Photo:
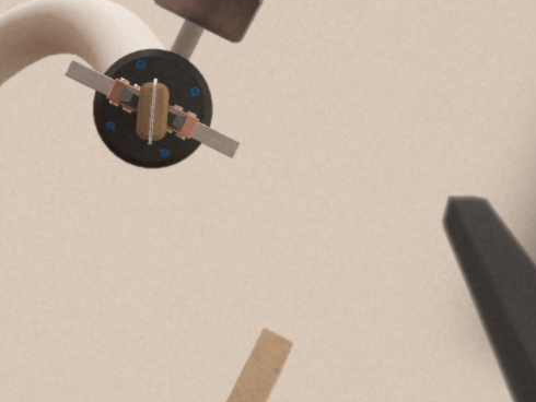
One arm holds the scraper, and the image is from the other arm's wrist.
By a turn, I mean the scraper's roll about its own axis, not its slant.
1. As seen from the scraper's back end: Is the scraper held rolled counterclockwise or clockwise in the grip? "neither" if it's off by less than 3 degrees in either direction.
Clockwise
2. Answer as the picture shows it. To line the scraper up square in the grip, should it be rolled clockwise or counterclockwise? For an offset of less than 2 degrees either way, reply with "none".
Clockwise
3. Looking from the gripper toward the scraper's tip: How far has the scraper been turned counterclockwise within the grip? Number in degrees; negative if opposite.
-21
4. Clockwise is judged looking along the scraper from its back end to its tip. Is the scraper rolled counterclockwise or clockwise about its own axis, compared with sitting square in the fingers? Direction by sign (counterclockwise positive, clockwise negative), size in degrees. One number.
-21
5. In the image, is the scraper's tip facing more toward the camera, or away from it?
Toward
